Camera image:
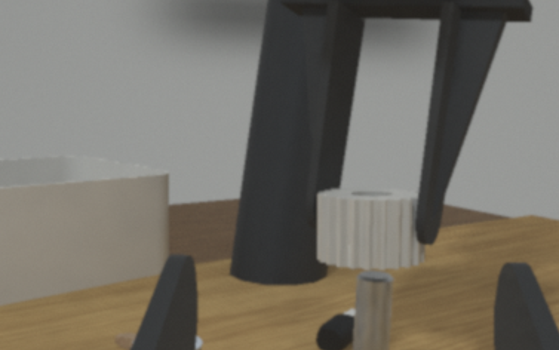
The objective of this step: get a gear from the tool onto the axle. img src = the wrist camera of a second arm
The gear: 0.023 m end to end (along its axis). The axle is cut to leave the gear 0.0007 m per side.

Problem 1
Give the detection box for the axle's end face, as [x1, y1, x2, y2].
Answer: [360, 270, 390, 278]

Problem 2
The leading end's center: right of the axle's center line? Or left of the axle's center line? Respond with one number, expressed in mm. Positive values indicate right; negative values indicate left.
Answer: -2

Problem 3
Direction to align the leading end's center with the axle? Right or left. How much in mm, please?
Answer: right, 2 mm

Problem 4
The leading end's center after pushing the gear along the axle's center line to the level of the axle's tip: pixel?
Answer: [369, 278]

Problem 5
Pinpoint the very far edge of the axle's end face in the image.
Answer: [375, 271]

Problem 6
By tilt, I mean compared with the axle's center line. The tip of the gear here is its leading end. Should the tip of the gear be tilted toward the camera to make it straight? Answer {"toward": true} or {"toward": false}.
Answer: {"toward": false}

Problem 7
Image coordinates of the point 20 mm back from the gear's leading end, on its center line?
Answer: [371, 202]

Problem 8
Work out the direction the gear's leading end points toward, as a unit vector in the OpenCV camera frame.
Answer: [-0.01, 0.99, 0.14]

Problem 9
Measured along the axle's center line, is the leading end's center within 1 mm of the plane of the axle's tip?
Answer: no

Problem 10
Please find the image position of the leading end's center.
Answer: [370, 258]

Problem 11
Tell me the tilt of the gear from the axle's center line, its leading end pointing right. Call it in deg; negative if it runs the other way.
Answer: 2

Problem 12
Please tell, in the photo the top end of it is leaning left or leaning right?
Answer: left

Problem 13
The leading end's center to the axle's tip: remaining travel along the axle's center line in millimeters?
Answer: 7 mm

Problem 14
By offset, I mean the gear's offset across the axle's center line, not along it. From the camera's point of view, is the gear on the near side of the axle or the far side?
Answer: The near side.

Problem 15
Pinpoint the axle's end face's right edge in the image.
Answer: [390, 275]

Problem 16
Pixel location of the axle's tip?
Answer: [375, 274]
